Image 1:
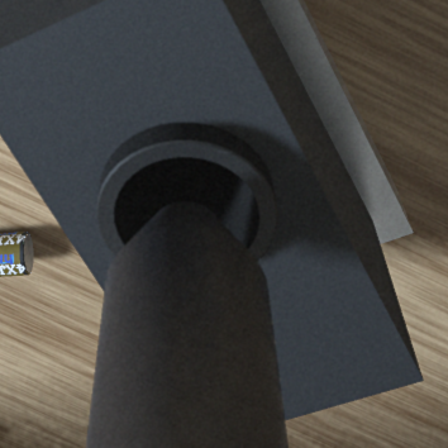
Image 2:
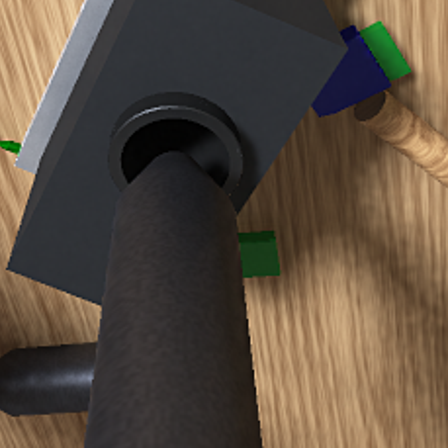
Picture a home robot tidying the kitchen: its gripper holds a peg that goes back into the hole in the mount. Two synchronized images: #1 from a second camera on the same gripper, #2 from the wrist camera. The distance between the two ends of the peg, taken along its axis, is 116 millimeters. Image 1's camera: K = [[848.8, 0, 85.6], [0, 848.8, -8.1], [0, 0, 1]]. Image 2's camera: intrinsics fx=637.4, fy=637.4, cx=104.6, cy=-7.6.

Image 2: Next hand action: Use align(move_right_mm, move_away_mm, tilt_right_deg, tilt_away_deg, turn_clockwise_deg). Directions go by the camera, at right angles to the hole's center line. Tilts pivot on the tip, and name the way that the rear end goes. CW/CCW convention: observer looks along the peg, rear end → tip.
align(0.0, 0.1, 0, 0, 0)
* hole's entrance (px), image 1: (186, 218)
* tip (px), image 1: (185, 229)
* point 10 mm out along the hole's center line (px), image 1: (186, 249)
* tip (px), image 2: (174, 172)
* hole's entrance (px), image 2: (174, 164)
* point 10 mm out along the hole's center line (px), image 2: (174, 188)
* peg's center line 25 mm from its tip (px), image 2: (174, 239)
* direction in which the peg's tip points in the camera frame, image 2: [0.10, -0.40, 0.91]
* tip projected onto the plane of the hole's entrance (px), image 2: (174, 163)
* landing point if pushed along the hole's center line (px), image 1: (185, 217)
